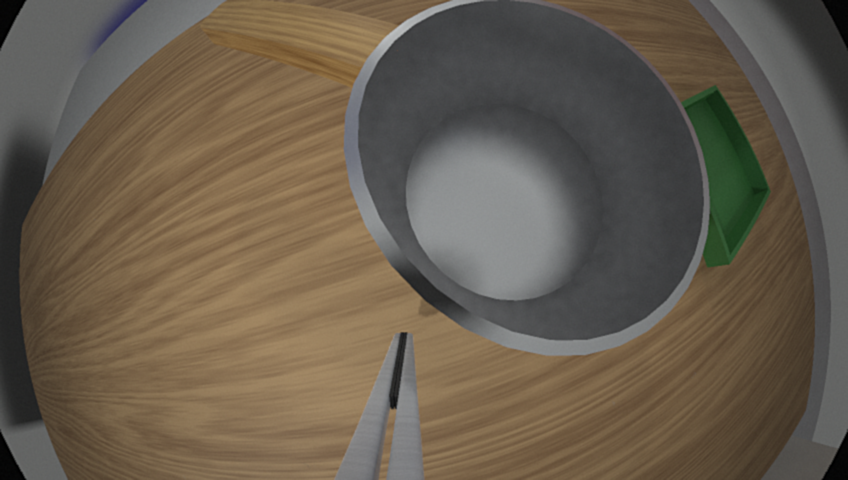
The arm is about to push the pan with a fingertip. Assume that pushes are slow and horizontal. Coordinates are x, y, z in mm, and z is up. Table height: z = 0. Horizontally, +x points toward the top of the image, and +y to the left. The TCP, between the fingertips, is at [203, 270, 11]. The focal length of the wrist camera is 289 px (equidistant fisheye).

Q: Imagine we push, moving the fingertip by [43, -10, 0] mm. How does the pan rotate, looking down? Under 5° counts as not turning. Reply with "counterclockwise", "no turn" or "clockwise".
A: clockwise

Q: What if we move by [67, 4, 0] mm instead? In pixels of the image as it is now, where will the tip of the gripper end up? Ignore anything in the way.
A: [396, 172]
